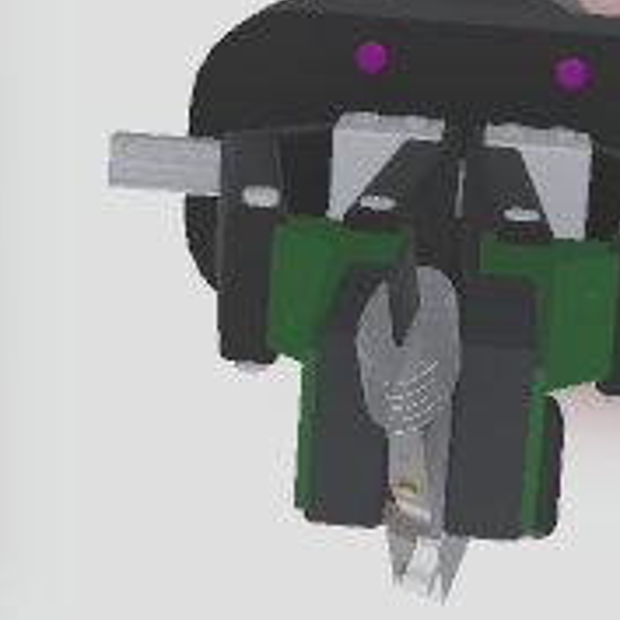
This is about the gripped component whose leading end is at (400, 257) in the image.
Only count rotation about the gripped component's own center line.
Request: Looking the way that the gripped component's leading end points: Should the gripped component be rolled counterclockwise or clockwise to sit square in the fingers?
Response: Clockwise
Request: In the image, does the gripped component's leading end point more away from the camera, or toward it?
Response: Toward
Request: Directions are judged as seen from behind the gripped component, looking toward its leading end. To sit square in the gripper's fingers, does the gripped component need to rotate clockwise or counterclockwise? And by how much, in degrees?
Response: 17° clockwise
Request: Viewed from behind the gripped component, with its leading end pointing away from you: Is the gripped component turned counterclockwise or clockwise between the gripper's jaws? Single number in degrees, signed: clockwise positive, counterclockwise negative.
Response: -17
